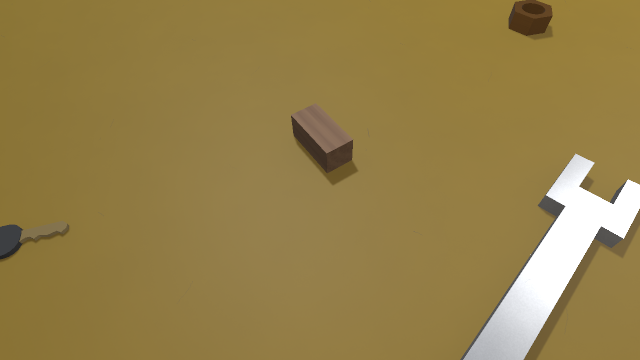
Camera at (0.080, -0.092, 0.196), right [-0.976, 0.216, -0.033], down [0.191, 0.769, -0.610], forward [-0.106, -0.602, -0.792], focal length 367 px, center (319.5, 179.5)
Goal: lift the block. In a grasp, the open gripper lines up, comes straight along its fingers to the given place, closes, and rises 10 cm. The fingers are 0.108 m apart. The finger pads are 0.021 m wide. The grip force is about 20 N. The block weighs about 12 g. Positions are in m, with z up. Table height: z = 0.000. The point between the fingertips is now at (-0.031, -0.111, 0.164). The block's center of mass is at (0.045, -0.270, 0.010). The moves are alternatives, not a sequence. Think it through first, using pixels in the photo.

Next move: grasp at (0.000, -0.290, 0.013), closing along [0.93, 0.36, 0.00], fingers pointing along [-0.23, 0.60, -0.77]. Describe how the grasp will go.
Open fingertips: (314, 134) and (428, 77)
Their height above the table: 0.013 m
Way in: a finger hits the block at (292, 114).
Answer: A finger hits the block on the way in.

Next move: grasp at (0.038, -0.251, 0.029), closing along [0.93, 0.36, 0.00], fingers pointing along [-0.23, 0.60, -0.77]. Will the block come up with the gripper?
Open fingertips: (263, 173) and (403, 102)
Their height above the table: 0.029 m
Way in: clear.
Between the pads: nothing. They close 0.003 m short of it.
Answer: No.

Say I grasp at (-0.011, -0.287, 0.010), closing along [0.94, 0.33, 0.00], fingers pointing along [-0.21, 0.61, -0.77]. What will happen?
Open fingertips: (329, 138) and (443, 83)
Their height above the table: 0.010 m
Way in: a finger hits the block at (305, 111).
Answer: A finger hits the block on the way in.

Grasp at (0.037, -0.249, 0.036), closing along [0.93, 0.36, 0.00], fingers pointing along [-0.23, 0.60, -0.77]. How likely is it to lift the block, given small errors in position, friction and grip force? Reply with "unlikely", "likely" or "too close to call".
Open fingertips: (263, 169) and (406, 96)
Their height above the table: 0.036 m
Way in: clear.
Between the pads: nothing. They close 0.011 m short of it.
Answer: unlikely

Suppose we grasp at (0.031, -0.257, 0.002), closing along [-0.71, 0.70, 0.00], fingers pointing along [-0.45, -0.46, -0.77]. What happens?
Open fingertips: (284, 127) and (418, 186)
Their height above the table: 0.002 m
Way in: a finger hits the table at (269, 136).
Answer: A finger hits the table on the way in.
